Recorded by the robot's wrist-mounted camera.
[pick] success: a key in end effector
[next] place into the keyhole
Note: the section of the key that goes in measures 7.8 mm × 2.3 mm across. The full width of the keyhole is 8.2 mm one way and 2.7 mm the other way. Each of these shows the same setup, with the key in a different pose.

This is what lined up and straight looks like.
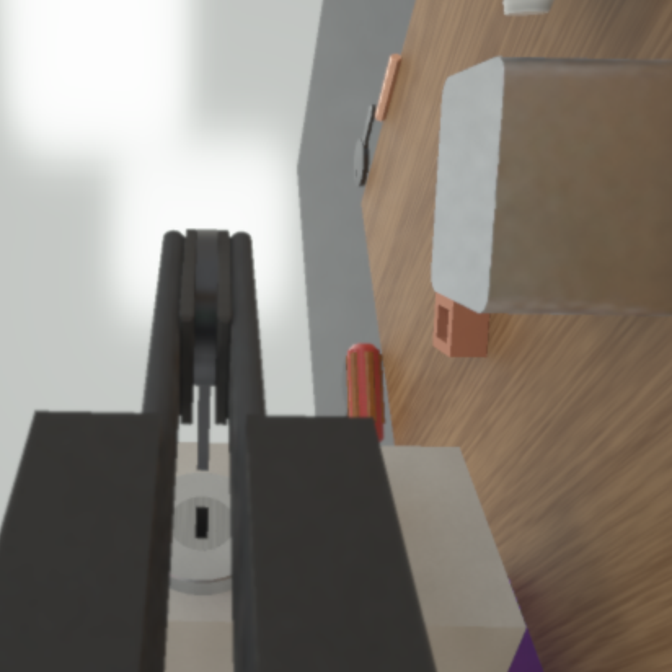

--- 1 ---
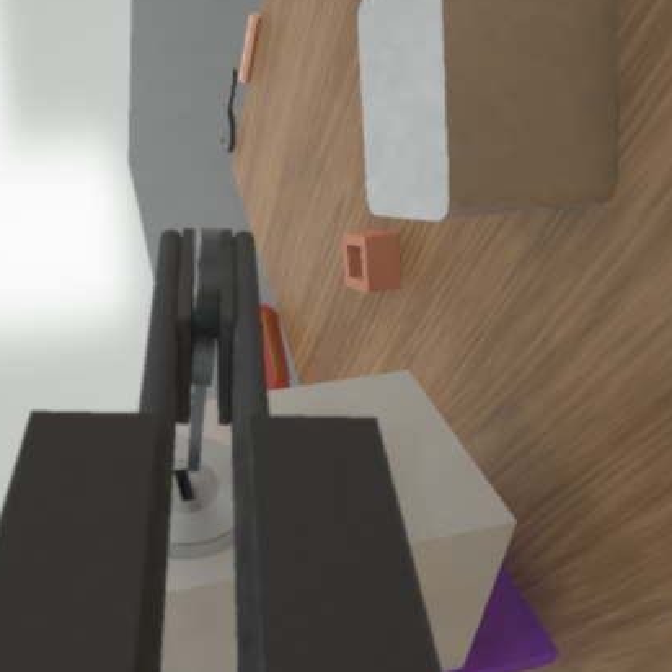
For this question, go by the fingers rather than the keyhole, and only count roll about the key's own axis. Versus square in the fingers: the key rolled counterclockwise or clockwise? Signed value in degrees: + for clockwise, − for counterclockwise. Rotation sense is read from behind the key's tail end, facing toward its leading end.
0
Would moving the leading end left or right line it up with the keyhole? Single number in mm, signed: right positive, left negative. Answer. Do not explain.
-1.6
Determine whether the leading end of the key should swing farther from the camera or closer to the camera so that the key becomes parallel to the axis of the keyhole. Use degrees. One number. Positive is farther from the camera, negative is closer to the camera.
1
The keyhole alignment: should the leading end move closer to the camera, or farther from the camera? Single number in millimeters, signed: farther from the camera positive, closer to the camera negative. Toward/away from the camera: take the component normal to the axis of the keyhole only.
-1.7
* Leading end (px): (192, 467)
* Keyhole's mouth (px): (184, 484)

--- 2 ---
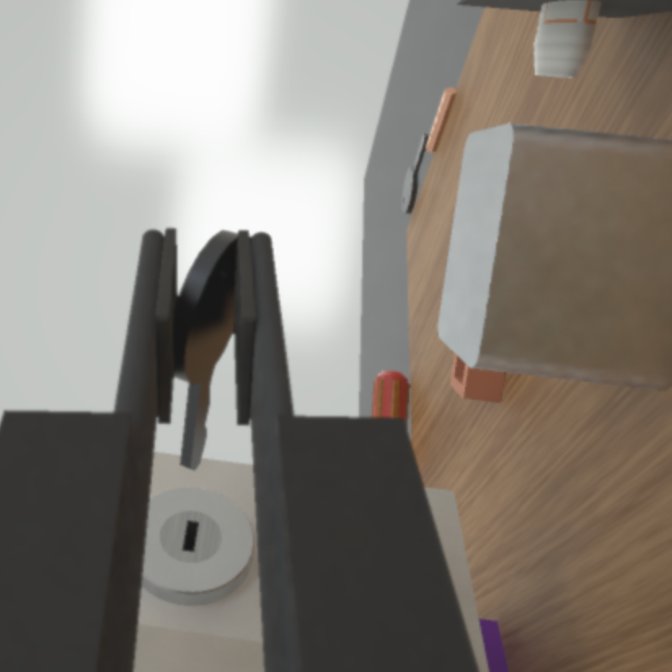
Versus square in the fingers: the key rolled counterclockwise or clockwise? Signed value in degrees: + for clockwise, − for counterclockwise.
25
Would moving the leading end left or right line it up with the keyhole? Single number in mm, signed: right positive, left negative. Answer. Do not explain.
0.6
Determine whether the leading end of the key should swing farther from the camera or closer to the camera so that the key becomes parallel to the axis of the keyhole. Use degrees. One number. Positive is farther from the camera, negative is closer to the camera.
0
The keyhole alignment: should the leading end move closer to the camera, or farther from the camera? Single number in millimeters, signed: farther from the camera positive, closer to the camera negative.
3.5
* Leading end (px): (192, 464)
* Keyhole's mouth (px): (190, 536)

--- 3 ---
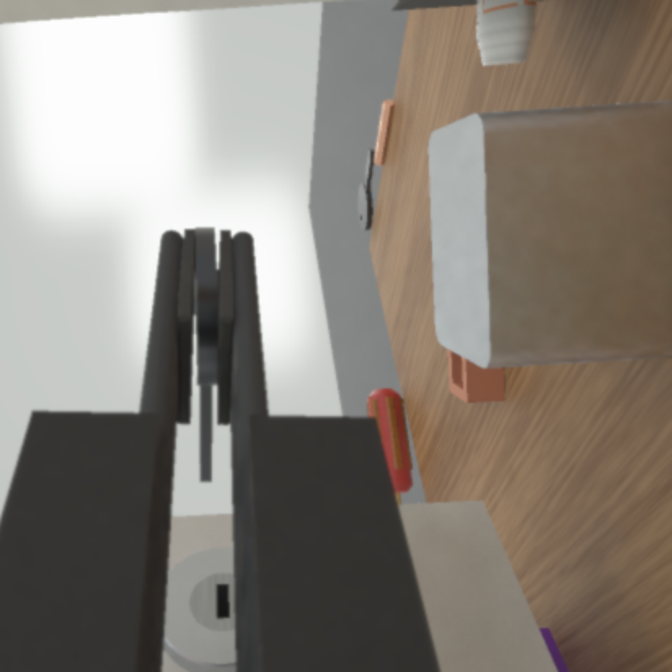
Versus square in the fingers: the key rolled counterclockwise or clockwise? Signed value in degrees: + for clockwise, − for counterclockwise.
-2
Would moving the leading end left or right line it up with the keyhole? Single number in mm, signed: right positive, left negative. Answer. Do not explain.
1.3
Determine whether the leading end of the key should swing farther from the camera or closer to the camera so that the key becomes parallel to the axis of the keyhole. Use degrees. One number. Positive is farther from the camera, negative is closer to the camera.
1
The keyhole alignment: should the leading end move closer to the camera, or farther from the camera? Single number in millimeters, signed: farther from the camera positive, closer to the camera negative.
-5.9
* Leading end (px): (205, 478)
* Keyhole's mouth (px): (222, 601)

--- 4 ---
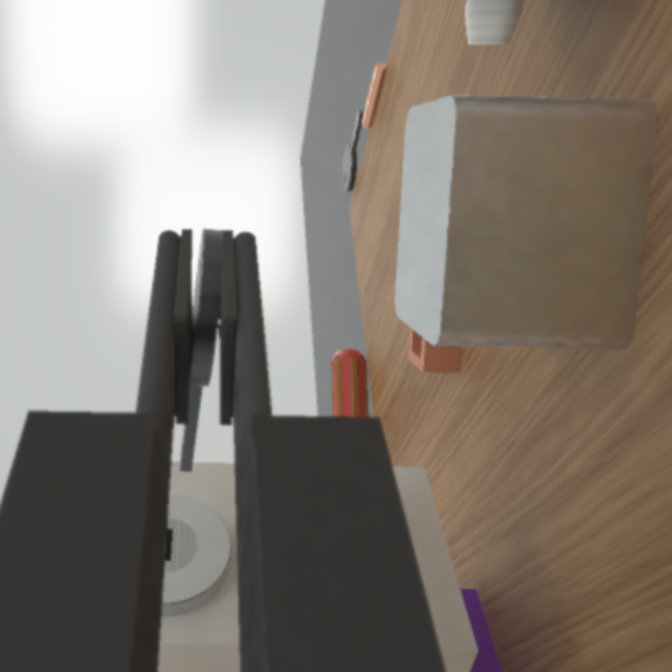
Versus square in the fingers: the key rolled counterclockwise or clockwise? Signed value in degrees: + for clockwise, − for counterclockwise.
0
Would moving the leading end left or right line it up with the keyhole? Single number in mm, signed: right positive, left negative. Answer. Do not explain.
-4.1
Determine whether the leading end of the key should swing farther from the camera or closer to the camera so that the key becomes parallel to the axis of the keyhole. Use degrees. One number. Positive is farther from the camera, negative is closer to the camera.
1
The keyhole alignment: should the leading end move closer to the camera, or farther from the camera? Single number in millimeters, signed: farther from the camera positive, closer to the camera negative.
0.3
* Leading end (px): (185, 467)
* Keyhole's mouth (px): (165, 544)

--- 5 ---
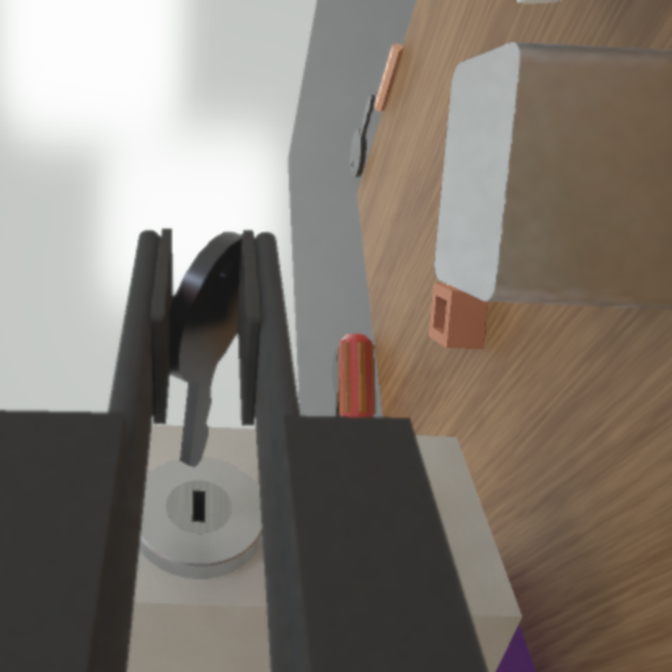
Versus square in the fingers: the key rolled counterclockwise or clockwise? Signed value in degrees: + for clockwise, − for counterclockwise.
30
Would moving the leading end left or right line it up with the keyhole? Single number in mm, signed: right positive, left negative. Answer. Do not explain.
1.6
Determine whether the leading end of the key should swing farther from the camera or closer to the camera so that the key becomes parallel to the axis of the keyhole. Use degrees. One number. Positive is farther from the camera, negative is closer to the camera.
-1
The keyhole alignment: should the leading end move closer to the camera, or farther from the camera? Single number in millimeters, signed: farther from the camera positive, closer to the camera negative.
-0.4
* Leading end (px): (193, 461)
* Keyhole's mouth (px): (198, 506)

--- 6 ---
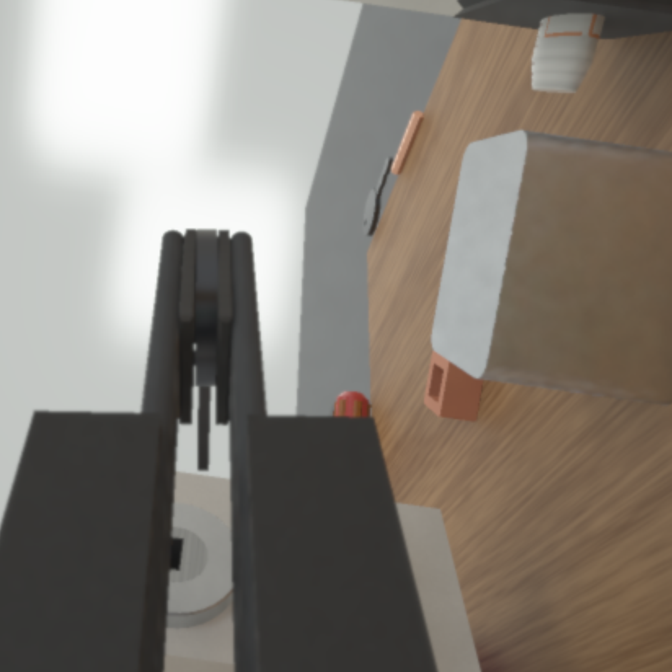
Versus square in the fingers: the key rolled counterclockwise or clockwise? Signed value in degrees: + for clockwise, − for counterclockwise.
-1
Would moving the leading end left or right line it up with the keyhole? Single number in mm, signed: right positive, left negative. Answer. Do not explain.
-2.7
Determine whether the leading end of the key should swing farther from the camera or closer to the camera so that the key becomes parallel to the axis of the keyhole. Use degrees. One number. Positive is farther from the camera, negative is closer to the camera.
-2
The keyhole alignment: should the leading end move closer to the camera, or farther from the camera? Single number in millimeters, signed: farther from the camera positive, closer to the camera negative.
-3.8
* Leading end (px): (202, 466)
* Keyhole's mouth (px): (175, 553)
